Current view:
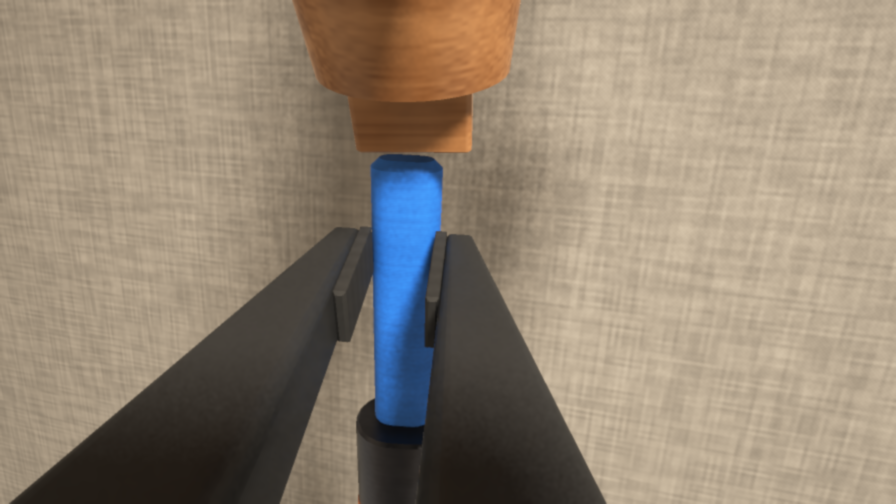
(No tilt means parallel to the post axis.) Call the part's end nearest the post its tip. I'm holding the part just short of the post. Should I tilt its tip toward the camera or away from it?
Toward the camera.

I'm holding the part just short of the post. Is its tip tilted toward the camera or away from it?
Away from the camera.

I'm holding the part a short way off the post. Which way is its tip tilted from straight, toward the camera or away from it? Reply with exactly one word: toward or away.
away

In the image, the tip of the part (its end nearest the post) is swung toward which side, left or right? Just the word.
right

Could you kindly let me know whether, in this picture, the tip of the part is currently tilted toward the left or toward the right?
The tip is tilted toward the right.

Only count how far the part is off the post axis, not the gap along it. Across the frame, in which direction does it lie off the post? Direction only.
right

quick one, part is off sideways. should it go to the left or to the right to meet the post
to the left
